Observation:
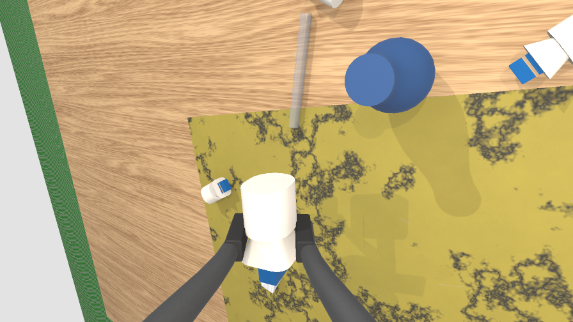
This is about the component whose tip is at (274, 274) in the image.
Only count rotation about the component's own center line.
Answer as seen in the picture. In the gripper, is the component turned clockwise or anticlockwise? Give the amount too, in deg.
23° clockwise
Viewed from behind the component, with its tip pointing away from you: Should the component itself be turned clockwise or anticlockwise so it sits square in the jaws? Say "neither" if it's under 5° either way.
Anticlockwise
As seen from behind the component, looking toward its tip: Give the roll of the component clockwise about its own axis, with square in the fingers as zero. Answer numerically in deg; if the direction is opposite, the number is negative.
+23
